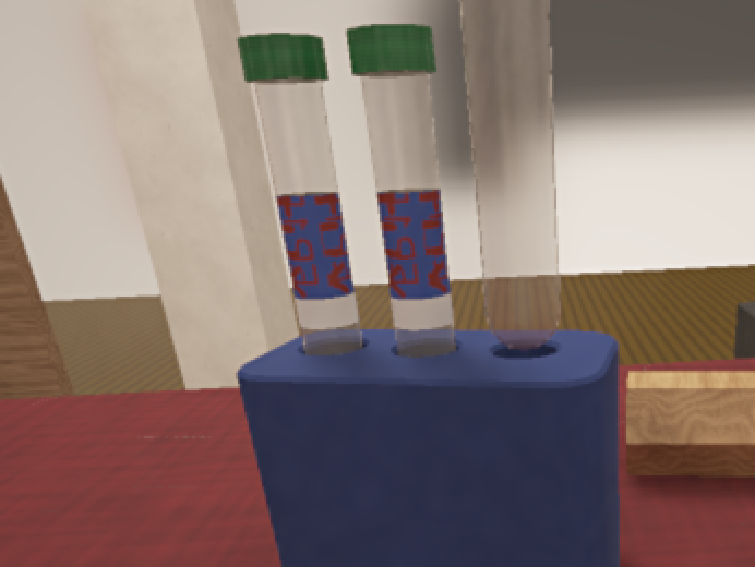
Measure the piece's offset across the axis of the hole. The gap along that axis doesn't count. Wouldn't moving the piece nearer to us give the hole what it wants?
No
